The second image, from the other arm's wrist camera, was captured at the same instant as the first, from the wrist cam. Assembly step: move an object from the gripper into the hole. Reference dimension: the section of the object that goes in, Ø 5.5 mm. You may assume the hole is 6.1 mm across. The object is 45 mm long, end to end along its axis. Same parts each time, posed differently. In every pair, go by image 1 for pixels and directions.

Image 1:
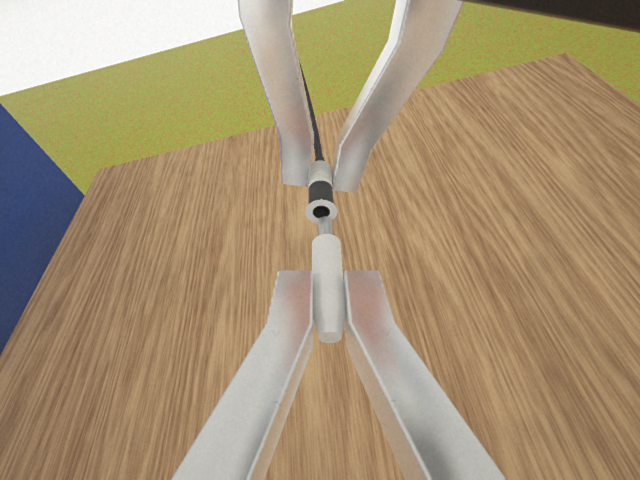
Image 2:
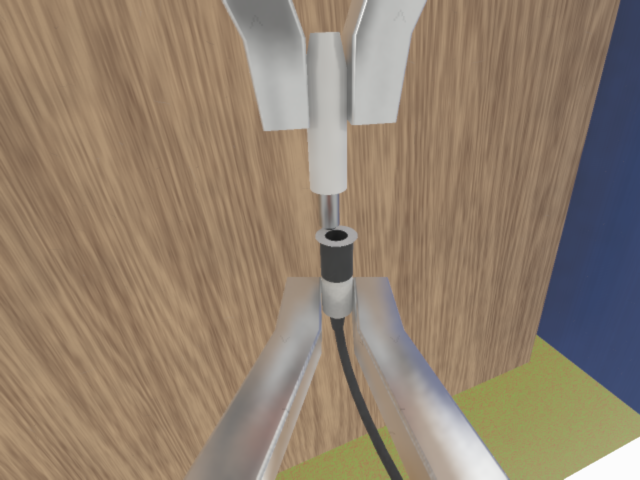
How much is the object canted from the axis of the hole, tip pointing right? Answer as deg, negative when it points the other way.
0
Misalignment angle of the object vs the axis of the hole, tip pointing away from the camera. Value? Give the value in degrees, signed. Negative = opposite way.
0
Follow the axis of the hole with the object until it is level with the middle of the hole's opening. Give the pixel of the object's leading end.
[325, 218]
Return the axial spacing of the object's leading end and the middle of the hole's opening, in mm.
1.3 mm

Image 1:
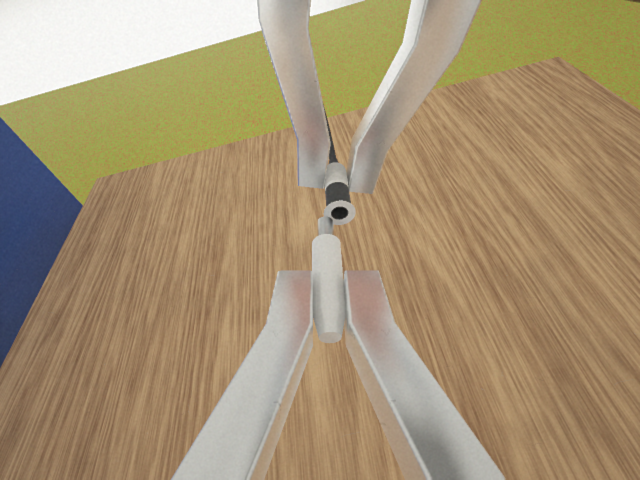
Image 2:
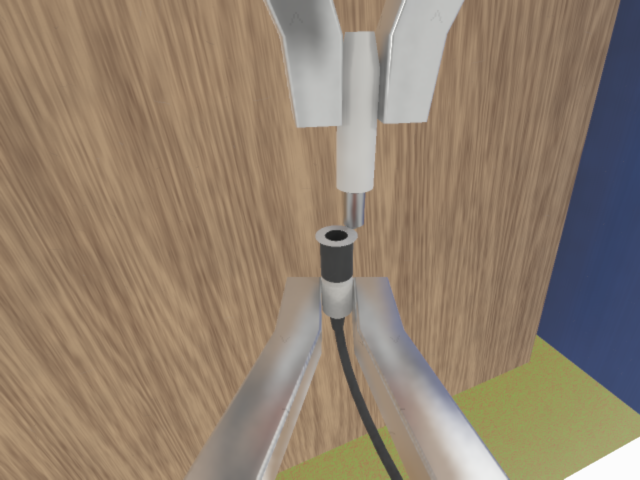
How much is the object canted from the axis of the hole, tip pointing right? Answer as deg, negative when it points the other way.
1
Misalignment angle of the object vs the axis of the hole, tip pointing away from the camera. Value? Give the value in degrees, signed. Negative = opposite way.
-1
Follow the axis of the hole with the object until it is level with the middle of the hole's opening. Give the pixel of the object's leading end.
[325, 218]
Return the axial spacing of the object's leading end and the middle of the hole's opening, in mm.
1.2 mm

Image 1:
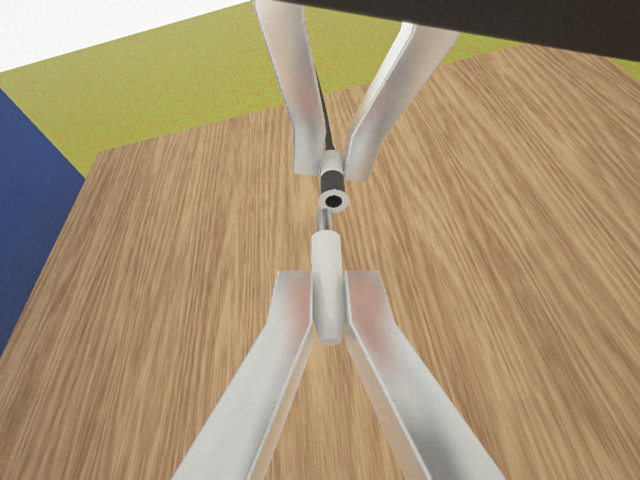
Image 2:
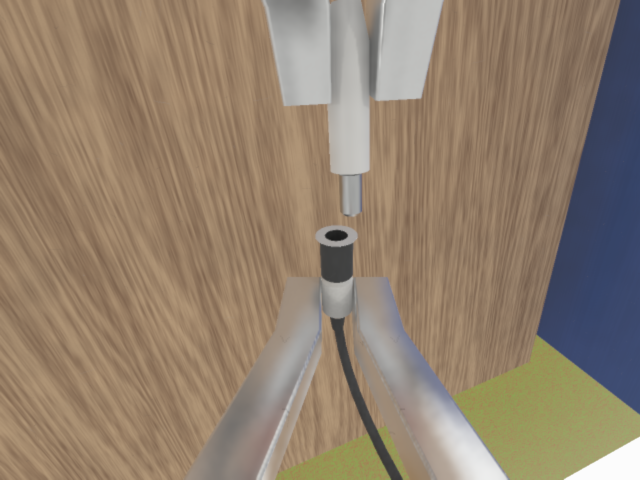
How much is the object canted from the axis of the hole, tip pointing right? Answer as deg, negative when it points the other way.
0
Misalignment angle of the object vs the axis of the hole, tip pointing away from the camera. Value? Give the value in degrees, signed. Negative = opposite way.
-7
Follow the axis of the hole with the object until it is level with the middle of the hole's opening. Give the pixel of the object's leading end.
[323, 197]
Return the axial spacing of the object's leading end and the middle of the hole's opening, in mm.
6.7 mm
